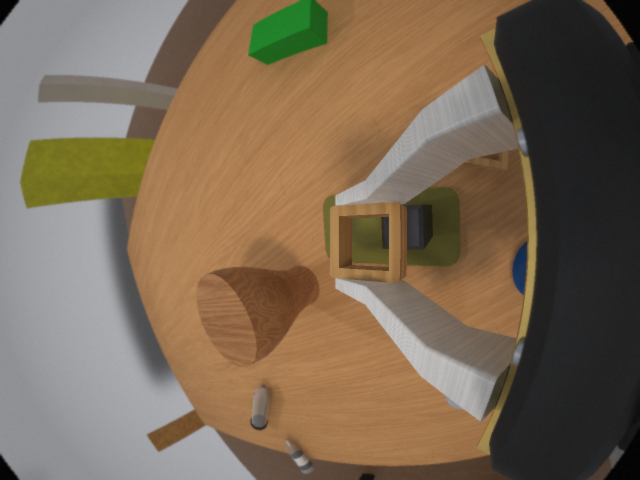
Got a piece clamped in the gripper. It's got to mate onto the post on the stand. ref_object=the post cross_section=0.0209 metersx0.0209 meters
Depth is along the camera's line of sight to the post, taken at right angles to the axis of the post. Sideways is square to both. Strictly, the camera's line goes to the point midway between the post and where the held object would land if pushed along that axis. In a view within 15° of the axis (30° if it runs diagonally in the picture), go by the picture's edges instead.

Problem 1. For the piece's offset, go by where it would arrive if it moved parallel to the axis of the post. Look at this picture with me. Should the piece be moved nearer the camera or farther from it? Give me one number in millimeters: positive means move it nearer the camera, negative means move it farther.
+13.0 mm
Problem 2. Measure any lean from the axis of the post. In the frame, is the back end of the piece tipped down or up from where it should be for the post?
up
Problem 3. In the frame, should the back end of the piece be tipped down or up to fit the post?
down
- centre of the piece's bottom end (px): (373, 241)
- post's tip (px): (401, 228)
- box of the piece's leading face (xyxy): [343, 205, 406, 278]
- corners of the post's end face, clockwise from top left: (383, 210), (418, 209), (419, 246), (385, 245)
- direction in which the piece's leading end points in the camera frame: [0.58, -0.01, 0.82]
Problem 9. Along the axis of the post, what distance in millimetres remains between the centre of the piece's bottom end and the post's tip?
Unclear from nearly end-on: roughly 5 to 17 mm. A side view would settle it.
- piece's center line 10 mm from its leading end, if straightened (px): (366, 245)
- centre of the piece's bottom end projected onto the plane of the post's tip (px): (378, 239)
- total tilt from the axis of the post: 8°
